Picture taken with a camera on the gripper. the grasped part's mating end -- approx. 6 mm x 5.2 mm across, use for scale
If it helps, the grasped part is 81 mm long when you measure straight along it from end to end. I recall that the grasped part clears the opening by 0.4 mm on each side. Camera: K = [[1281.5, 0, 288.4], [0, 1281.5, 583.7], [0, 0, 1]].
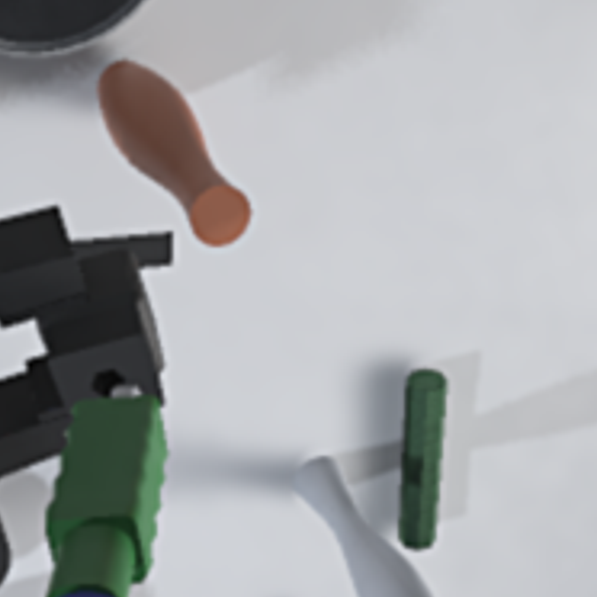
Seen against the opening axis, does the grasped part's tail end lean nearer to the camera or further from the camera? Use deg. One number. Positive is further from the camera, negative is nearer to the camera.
-10

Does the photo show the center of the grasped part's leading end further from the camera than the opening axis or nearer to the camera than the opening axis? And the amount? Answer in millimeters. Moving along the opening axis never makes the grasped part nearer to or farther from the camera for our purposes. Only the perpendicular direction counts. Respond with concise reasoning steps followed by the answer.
Tip at [127, 401], opening at [108, 384]
Gap along the axis ≈ 39.2 mm
Pushed straight in, it lands at [103, 268]
Its miss has a component of 114.9 px nearer to the camera
Scale that way ≈ 4.72 px/mm
Offset = 114.9 / 4.72 = 24.3 mm
Final answer: Nearer, 24.3 mm

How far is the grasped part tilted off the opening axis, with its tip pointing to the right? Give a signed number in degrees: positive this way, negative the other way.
10

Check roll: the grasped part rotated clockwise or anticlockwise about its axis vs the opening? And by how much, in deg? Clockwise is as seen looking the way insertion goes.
Hard to tell from this view: probably between 16° clockwise and 13° anticlockwise. A closer look or another angle would help.

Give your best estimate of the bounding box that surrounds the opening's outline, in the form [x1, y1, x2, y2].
[91, 369, 126, 398]

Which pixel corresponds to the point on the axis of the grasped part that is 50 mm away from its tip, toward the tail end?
[88, 593]

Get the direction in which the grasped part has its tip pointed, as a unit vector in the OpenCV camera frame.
[-0.01, -0.58, 0.81]
